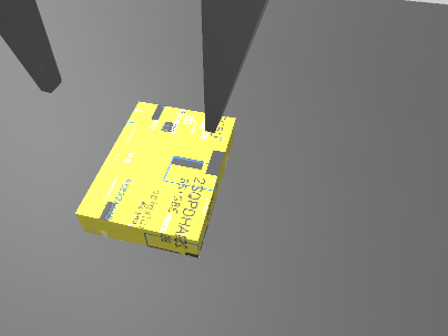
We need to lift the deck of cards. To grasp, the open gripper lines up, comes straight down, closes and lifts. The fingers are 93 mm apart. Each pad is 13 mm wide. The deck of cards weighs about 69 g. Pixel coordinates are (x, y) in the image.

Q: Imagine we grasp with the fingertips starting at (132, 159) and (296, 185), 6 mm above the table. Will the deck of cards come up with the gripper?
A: No.
